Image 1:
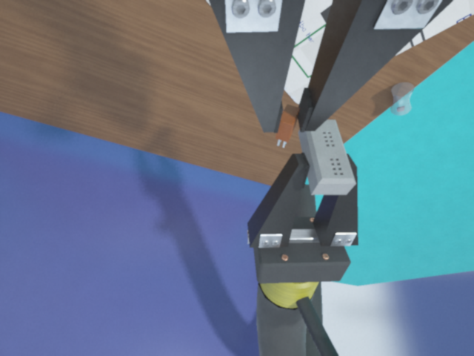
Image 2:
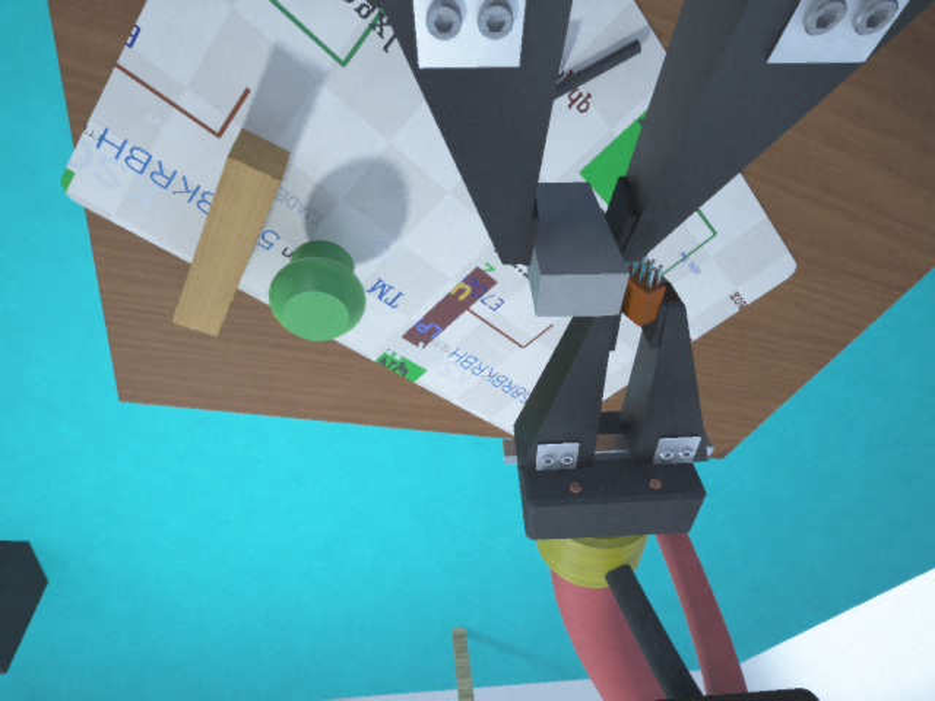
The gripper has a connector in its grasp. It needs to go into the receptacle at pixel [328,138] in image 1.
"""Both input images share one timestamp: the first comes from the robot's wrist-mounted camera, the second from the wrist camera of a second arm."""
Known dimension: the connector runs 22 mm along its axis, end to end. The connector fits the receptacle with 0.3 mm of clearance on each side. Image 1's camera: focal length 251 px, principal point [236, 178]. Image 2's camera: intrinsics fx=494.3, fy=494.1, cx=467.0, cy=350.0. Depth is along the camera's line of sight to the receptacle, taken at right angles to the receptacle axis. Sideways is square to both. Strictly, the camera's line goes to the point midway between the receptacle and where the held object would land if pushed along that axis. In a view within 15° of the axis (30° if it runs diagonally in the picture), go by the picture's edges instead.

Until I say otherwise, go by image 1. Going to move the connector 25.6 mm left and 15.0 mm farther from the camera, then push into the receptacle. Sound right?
No. That move goes the wrong way. Swing the connector's rear end 3° right, pivoting on its tip. Turn it 26° counterclockwise, as seen from its rear end. Shift the connector 25.6 mm right and 15.0 mm farther from the camera. Then push it straight in.
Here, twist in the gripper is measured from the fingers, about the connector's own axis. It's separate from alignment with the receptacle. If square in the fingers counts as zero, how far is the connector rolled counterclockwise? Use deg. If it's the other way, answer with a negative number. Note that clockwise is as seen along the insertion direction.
-26
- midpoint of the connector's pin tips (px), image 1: [283, 140]
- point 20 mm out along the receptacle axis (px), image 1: [340, 116]
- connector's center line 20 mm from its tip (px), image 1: [289, 116]
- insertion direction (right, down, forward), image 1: [-0.04, 0.52, 0.85]
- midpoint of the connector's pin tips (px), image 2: [645, 259]
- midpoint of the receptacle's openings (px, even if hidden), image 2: [553, 256]
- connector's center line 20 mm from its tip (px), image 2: [633, 306]
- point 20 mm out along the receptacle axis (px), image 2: [547, 304]
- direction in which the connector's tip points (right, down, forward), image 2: [-0.05, -0.70, -0.71]
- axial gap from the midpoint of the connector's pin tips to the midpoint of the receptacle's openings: 0.6 mm
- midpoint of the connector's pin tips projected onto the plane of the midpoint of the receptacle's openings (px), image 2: [645, 257]
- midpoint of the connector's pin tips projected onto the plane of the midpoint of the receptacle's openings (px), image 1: [283, 140]
